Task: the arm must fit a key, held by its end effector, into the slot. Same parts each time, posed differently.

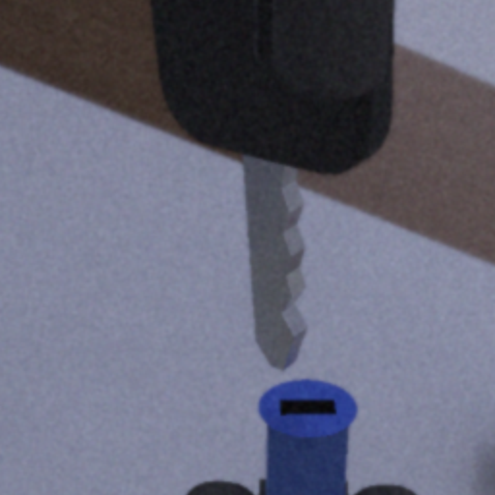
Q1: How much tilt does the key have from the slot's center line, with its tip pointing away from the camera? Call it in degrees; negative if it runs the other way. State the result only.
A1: 0

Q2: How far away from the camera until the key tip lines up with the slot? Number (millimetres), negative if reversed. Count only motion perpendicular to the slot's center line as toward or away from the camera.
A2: -3.1
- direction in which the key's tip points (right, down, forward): [0.05, 0.80, 0.60]

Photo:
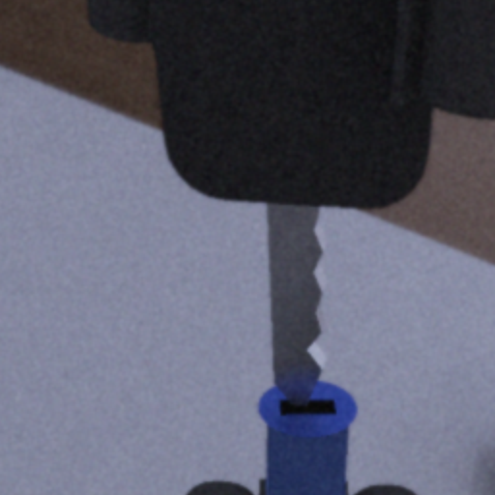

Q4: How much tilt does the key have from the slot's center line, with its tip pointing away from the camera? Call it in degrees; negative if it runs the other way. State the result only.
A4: 2

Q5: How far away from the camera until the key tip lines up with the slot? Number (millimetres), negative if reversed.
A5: -1.5
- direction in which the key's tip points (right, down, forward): [0.03, 0.78, 0.62]

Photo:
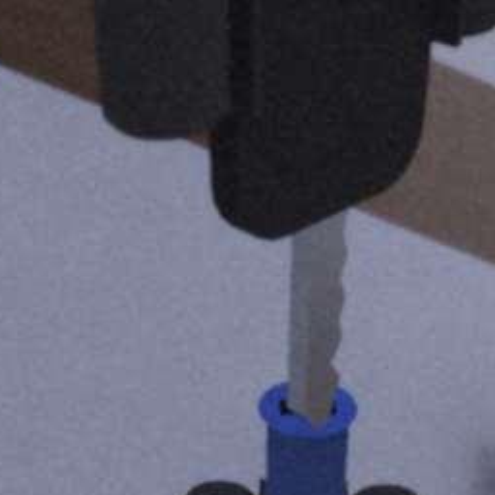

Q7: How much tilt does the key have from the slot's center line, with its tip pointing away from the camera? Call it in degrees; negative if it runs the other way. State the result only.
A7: 0

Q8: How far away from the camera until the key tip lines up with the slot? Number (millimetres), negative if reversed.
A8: 5.1
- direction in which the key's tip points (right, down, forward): [-0.01, 0.80, 0.60]

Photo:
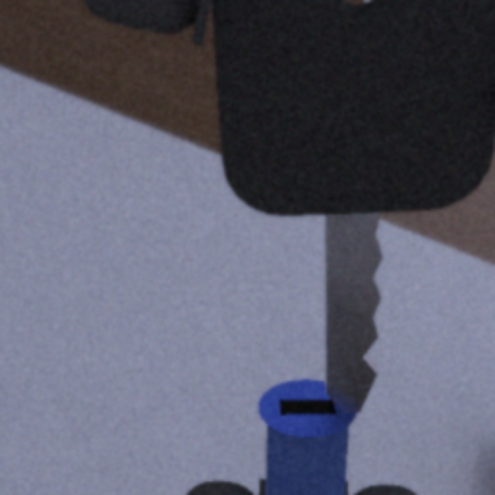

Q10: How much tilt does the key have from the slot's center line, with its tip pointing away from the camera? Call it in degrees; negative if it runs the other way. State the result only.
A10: 2
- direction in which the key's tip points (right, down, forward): [0.03, 0.78, 0.63]

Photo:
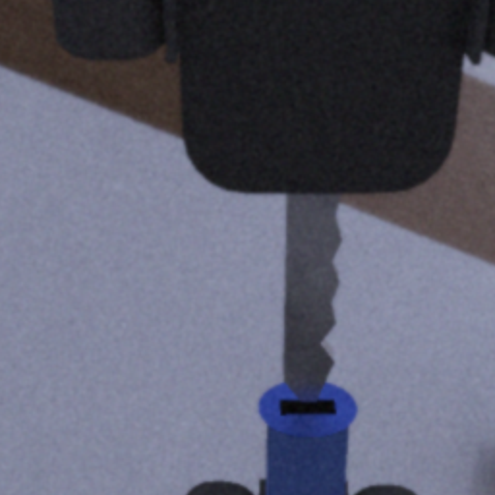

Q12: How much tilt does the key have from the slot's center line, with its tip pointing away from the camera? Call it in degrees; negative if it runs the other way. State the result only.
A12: 0

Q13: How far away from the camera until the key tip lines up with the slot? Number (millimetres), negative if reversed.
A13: 0.0
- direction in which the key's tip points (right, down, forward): [-0.01, 0.80, 0.60]

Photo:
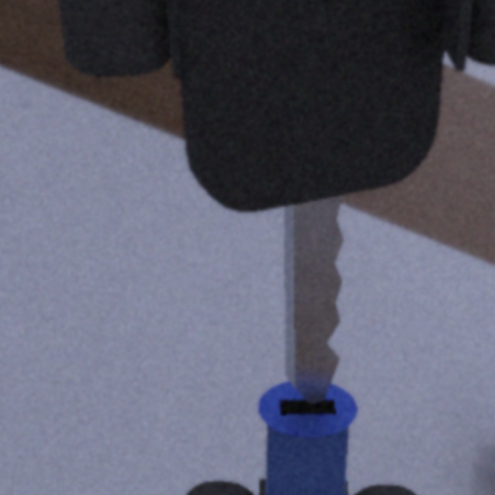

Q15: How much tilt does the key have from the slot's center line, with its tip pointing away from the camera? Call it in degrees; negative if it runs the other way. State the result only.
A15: 0

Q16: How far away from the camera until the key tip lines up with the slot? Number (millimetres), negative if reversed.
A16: -2.2
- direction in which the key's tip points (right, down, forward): [0.01, 0.80, 0.60]
